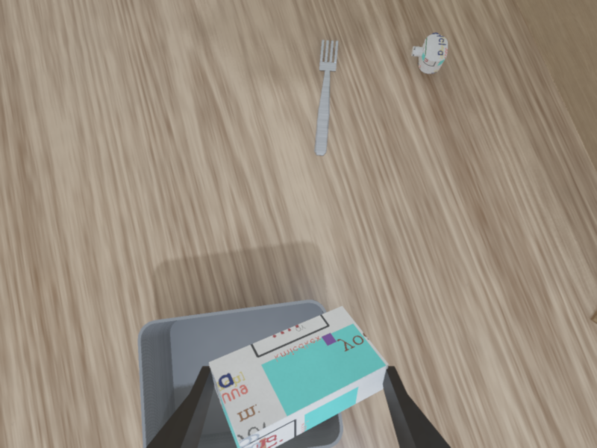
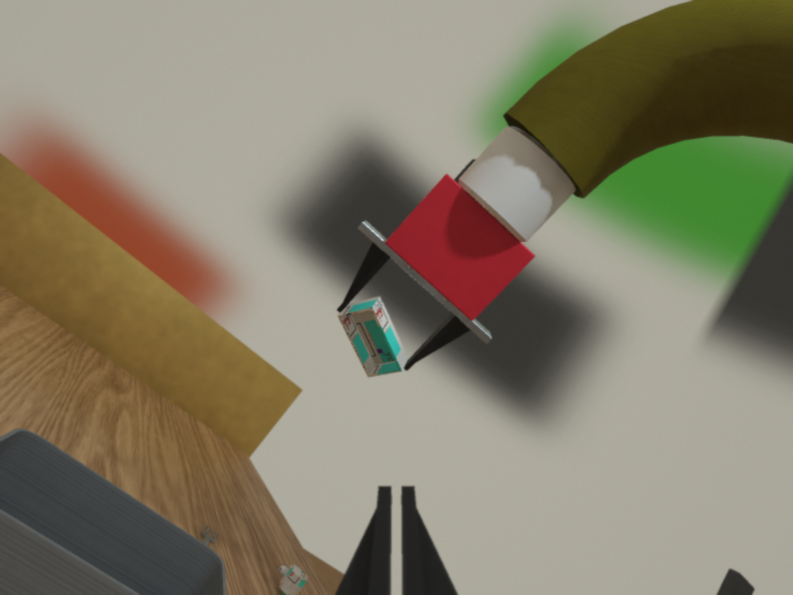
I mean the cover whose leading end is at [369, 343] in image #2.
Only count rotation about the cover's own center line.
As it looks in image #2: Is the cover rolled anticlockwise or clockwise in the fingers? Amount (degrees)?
clockwise, 28 degrees
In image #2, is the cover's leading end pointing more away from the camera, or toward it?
toward
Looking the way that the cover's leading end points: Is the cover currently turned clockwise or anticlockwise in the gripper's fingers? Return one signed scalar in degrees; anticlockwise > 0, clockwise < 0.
28
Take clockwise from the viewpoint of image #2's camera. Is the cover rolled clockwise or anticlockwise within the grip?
clockwise
